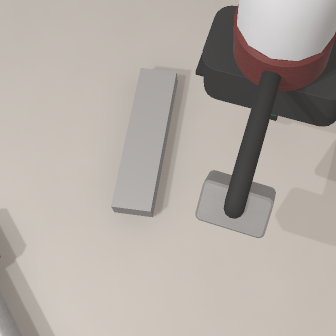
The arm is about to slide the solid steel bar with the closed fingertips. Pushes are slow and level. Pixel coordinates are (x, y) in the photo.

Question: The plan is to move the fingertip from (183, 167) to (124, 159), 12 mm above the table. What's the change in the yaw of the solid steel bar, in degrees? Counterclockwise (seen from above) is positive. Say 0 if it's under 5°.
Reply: -33
